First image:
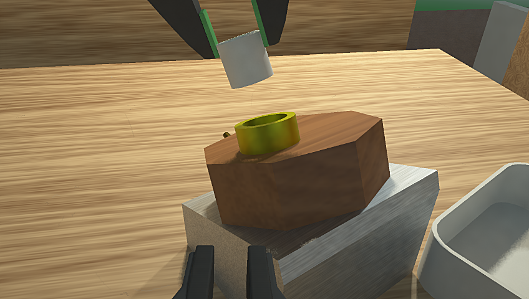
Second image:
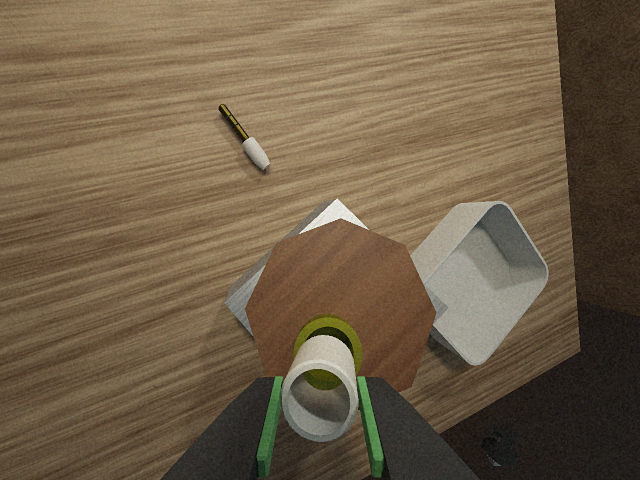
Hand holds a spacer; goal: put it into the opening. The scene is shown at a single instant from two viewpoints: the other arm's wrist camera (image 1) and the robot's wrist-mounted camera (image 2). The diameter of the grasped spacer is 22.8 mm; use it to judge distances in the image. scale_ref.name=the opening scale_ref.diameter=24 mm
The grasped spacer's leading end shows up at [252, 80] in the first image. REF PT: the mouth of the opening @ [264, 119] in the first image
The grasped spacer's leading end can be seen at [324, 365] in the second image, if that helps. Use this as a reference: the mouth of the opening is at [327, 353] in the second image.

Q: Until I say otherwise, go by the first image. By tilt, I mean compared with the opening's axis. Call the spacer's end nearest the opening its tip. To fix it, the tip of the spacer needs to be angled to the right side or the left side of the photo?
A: It needs to be angled to the left side.
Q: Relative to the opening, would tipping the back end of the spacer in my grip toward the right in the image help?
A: Yes
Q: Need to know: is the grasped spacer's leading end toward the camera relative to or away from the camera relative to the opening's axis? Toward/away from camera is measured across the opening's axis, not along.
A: away
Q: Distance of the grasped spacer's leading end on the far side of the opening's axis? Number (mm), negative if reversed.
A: 1.8
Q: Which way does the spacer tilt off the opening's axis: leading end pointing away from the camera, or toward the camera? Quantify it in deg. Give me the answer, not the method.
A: away, 5°
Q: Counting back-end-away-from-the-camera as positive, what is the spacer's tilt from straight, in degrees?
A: -5 degrees
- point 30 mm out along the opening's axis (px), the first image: [251, 61]
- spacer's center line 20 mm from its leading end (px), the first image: [239, 42]
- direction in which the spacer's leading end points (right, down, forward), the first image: [0.32, 0.89, 0.32]
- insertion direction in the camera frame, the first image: [0.21, 0.95, 0.24]
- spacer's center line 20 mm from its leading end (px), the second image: [319, 396]
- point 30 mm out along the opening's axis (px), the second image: [330, 379]
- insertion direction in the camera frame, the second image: [0.00, 0.18, 0.98]
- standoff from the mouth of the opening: 20.7 mm
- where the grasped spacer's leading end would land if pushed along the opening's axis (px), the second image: [323, 350]
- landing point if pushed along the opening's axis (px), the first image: [261, 119]
